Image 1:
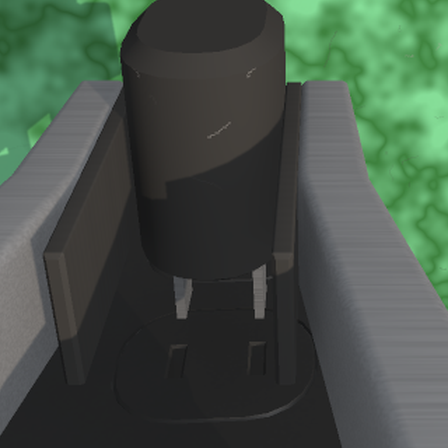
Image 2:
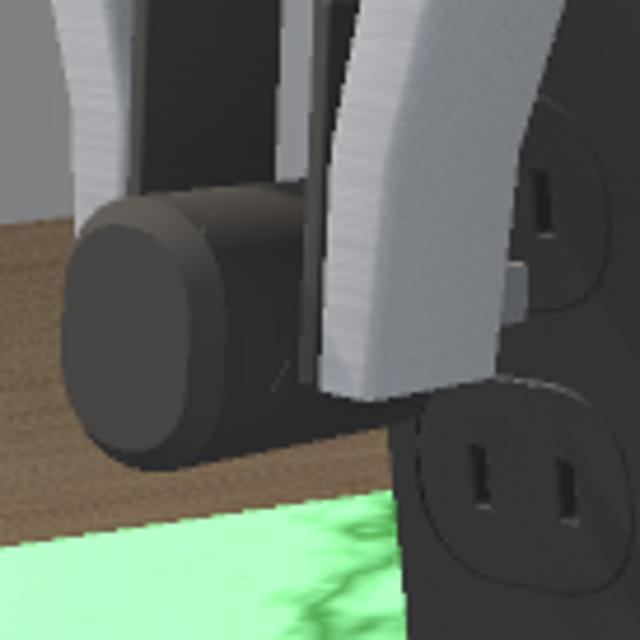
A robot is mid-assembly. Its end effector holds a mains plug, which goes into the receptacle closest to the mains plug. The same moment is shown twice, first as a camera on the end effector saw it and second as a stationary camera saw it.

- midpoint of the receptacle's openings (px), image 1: (216, 359)
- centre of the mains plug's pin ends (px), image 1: (223, 305)
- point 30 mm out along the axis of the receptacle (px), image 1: (209, 186)
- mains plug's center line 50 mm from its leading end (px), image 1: (205, 36)
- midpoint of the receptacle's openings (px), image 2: (496, 199)
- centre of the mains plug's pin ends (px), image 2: (479, 282)
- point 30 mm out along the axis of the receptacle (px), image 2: (309, 265)
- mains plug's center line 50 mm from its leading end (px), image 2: (146, 334)
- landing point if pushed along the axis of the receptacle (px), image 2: (500, 274)
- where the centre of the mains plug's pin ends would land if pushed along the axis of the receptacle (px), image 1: (223, 323)
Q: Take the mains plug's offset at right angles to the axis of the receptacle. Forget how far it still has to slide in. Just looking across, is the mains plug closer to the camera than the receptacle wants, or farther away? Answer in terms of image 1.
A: farther away
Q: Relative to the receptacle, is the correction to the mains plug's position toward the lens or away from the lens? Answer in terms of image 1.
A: Toward the lens
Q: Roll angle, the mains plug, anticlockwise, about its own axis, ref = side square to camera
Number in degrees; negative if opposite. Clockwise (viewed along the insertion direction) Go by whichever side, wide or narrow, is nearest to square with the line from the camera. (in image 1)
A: -9
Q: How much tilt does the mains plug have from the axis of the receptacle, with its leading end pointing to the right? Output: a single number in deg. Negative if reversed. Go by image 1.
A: 1
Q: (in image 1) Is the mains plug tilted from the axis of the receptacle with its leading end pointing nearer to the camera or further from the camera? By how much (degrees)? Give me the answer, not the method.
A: further, 9°
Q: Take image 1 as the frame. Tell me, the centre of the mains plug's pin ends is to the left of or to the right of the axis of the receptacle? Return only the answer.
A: right
